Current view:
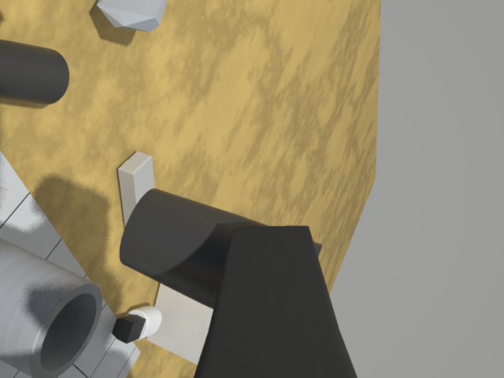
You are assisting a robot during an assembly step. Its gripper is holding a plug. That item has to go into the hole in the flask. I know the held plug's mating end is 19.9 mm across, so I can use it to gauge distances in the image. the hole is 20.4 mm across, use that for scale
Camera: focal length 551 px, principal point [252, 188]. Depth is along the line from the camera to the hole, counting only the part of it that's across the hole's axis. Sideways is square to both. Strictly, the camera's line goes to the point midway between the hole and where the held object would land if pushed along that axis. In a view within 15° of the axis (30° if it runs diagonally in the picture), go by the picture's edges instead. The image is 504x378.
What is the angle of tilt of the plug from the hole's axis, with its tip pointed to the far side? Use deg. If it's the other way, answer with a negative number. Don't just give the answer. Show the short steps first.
If it were straight, the plug would be seen about 64° from end-on
It's seen about 71° from end-on
Its back end leans 71 - 64 = 7° to the far side, so its tip points to the near side
Answer: -7
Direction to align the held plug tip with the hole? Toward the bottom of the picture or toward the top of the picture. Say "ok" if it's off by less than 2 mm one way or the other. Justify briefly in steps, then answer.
Tip at [140, 226], hole at [70, 331]
Gap along the axis ≈ 14.8 mm
Pushed straight in, it lands at [84, 202]
Its miss has a component of 122.8 px toward the top of the picture
Scale that way ≈ 4.42 px/mm
Offset = 122.8 / 4.42 = 27.8 mm
Answer: down
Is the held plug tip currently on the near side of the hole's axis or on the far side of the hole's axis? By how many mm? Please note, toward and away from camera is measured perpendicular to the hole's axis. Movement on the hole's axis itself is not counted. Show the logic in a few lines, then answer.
Tip at [140, 226], hole at [70, 331]
Gap along the axis ≈ 14.8 mm
Pushed straight in, it lands at [84, 202]
Its miss has a component of 48.6 px to the near side
Scale that way ≈ 2.13 px/mm
Offset = 48.6 / 2.13 = 22.8 mm
Answer: 22.8 mm to the near side
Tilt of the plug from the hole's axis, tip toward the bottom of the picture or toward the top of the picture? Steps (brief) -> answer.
Tip at [140, 226]
10 mm back along its center line: [182, 243]
If it were straight, that would be at [180, 243]
The difference has a component of 1.5 px toward the top of the picture
At about 4.77 px/mm, that's 1.5 / 4.77 = 0.3 mm
Its back end leans asin(0.3 / 10) = 2° that way, so its tip points toward the bottom of the picture
Answer: down
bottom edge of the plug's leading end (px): [122, 264]
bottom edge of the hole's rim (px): [49, 371]
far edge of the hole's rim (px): [88, 335]
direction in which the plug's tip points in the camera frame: [-0.92, -0.35, 0.17]
